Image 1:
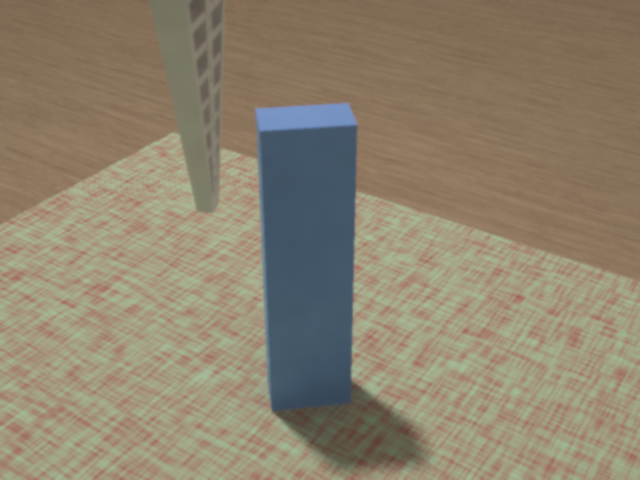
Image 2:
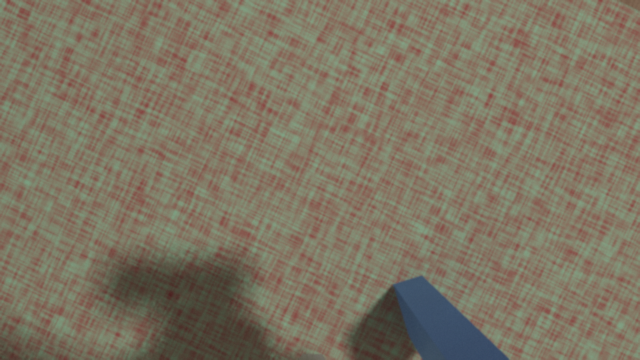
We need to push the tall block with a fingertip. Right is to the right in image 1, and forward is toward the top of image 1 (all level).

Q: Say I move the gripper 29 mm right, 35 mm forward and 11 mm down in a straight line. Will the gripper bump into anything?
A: No.
